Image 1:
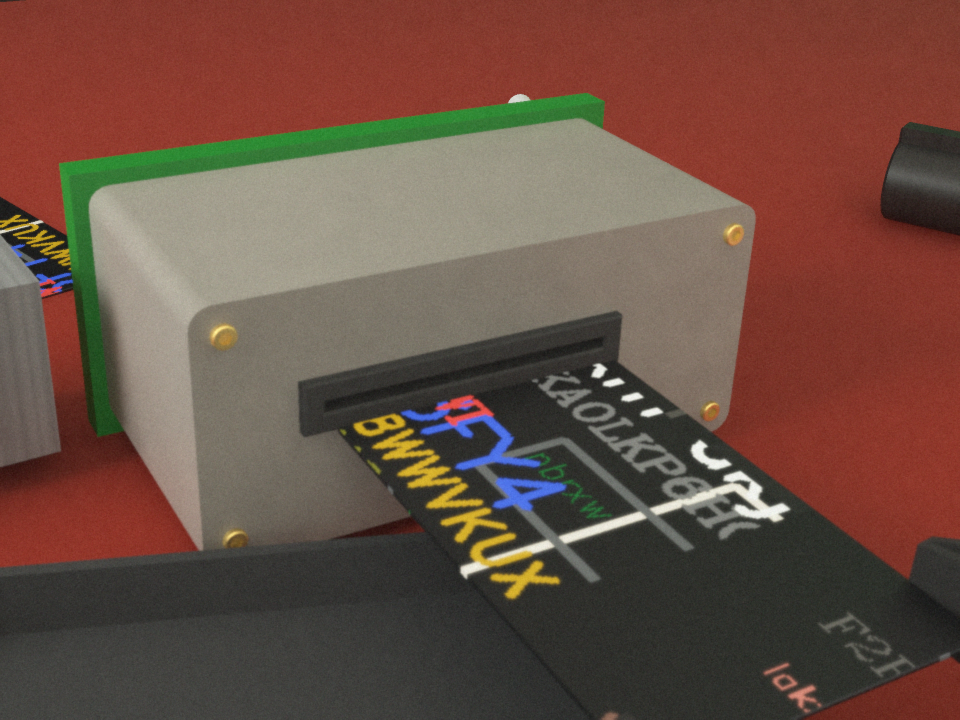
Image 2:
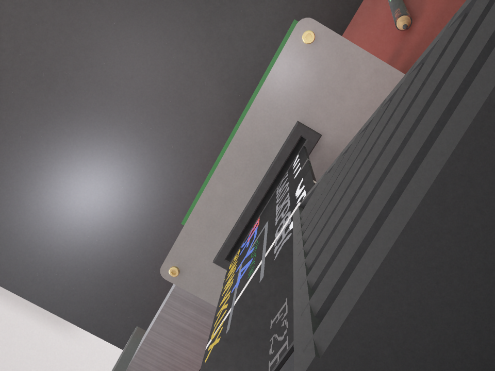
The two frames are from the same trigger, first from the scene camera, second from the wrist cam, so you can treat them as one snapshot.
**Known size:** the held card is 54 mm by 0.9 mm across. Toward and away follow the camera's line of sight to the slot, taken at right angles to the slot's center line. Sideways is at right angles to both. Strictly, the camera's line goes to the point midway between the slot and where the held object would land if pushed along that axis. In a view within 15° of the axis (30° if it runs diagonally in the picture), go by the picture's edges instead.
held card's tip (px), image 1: [483, 393]
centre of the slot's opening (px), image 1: [472, 373]
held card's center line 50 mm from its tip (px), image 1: [655, 549]
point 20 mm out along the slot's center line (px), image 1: [532, 427]
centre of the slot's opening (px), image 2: [263, 203]
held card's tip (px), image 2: [264, 211]
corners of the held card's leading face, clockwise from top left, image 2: [301, 149], [303, 150], [230, 268], [228, 267]
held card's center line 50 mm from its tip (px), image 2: [255, 287]
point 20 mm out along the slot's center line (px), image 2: [261, 224]
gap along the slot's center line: 6 mm
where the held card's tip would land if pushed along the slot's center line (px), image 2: [264, 206]
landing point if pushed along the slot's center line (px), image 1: [467, 379]
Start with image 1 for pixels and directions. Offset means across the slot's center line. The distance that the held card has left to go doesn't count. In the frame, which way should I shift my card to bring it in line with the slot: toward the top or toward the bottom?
top
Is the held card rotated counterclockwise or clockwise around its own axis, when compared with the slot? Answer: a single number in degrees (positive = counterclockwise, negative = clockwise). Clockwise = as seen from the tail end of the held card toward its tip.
0
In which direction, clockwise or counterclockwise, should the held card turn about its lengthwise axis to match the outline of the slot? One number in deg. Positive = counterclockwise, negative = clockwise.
0
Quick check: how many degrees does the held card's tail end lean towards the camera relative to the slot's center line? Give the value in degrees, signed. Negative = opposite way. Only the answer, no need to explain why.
0
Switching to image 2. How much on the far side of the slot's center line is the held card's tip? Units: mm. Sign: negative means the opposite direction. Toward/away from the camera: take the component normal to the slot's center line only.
1
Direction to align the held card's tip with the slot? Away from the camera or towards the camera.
towards
